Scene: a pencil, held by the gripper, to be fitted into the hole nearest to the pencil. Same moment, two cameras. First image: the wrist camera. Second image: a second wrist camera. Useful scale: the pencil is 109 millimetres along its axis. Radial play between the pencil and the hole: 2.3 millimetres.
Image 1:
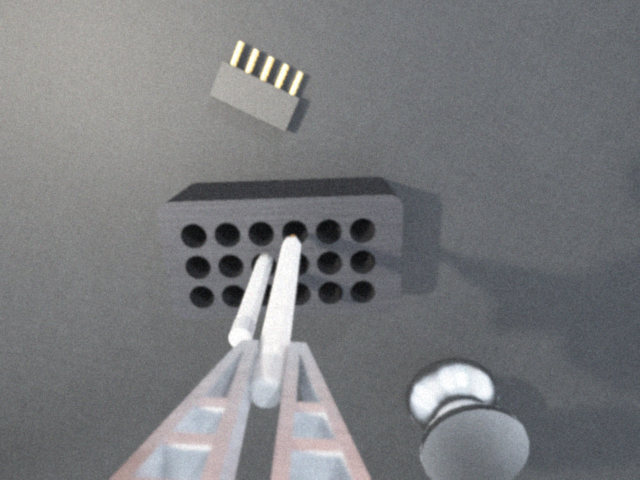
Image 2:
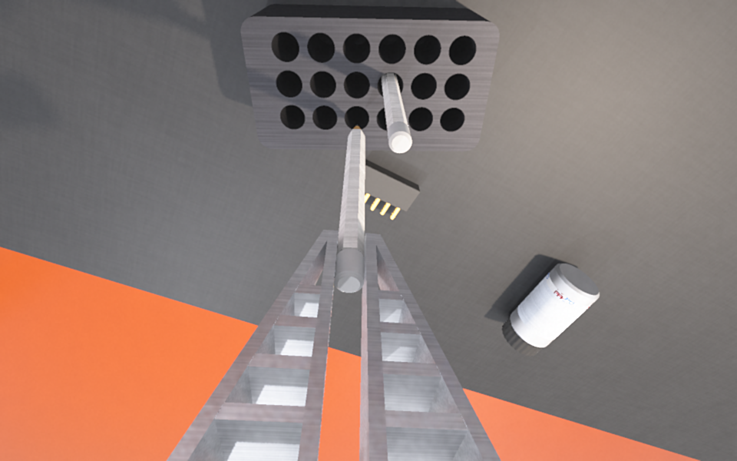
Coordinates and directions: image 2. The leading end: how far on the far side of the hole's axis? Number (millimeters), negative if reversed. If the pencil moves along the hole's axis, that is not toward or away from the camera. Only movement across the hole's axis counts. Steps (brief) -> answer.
Image 2: leading end at (357, 125), hole at (356, 118)
Image 1: leading end at (293, 235), hole at (294, 232)
Let g be the gap along the axis, d the offset away from image 2's camera, and s the offset to the right in image 2
s ≈ 0.3 mm
In image 2 it looks 3.3 mm out along the axis: 0.34 g + 0.94 d = 3.3
In image 1 it looks 1.1 mm out along the axis: 0.31 g - 0.94 d + 0.15 s = 1.1
Solving: g = 6.7 mm, d = 1.1 mm
Answer: 1.1
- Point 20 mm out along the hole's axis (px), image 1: (292, 247)
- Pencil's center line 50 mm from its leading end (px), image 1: (285, 281)
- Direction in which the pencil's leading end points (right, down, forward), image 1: [0.00, -0.33, 0.95]
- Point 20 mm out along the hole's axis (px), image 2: (356, 134)
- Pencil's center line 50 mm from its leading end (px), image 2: (354, 174)
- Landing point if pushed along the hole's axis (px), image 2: (357, 120)
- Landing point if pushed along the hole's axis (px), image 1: (294, 230)
